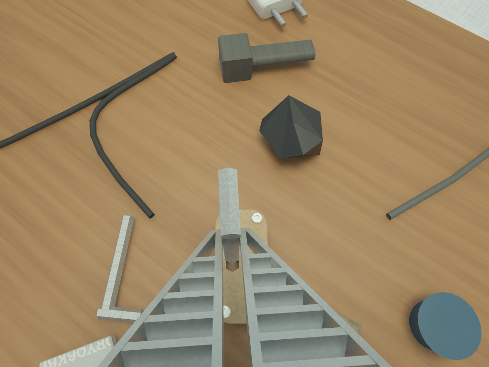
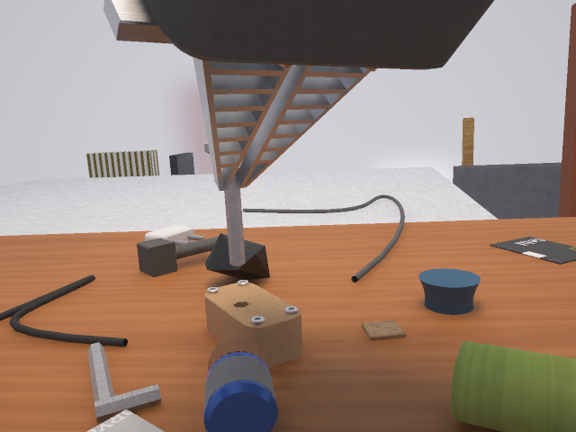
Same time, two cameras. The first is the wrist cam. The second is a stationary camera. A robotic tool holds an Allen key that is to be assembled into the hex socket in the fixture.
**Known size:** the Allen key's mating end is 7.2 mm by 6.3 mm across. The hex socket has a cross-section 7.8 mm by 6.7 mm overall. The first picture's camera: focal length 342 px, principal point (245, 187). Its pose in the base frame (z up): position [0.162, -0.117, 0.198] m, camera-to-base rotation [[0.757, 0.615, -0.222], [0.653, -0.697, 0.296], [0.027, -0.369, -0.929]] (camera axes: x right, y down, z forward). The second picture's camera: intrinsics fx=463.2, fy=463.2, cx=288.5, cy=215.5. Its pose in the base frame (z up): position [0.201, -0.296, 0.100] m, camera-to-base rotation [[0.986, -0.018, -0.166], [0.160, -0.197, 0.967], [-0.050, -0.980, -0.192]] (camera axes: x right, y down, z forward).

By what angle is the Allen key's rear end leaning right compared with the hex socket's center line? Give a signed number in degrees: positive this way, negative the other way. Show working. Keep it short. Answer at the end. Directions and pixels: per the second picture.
Bottom at (237, 264)
30 mm back along its center line: (233, 200)
If it were straight, that would be at (233, 200)
The difference has a component of 0.0 px left
At about 2.24 px/mm, that's 0.0 / 2.24 = 0.0 mm
Its rear end leans asin(0.0 / 30) = 0° that way
Answer: 0
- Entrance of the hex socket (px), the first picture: (232, 264)
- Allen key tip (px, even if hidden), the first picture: (231, 256)
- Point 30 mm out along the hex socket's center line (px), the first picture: (231, 253)
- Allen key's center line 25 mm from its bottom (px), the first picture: (231, 244)
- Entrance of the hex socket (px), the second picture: (241, 304)
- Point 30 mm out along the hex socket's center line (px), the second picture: (236, 242)
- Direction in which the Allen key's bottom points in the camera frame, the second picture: [0.05, 0.98, 0.19]
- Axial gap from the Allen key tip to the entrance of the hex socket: 19.5 mm
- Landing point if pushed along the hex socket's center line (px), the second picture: (240, 304)
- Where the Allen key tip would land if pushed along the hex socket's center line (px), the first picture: (232, 263)
